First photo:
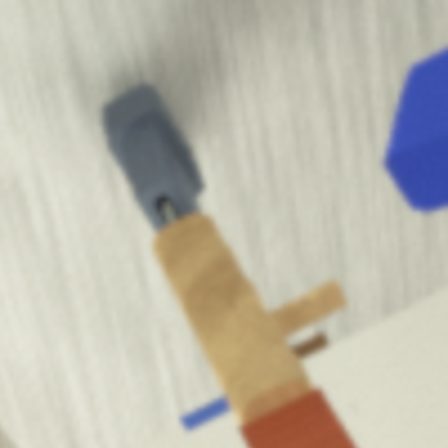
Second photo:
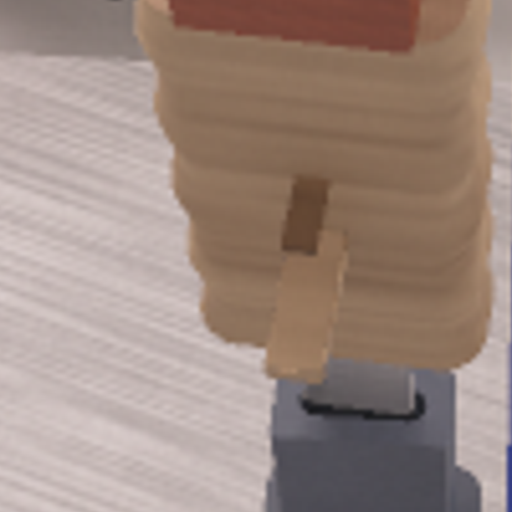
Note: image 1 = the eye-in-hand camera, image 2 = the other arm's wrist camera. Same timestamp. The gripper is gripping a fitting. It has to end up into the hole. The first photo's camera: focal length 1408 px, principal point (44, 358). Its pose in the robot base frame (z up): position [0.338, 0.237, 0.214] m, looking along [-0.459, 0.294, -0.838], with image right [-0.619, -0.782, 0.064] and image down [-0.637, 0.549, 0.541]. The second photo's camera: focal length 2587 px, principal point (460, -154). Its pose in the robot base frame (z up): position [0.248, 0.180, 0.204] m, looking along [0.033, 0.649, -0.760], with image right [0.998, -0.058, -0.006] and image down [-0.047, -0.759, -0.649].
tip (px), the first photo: (174, 223)
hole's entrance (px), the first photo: (173, 221)
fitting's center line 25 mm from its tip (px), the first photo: (218, 302)
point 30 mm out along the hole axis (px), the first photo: (206, 329)
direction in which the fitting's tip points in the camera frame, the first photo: [-0.15, -0.49, 0.86]
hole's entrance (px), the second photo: (362, 402)
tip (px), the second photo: (360, 400)
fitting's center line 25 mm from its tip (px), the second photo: (342, 249)
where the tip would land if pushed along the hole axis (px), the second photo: (360, 402)
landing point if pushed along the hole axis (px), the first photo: (174, 222)
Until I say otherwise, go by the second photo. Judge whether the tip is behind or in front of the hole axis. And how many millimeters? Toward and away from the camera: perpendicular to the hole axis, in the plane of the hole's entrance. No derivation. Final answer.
0.1 mm behind
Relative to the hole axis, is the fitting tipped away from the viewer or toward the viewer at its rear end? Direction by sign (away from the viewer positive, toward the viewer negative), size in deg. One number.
-6
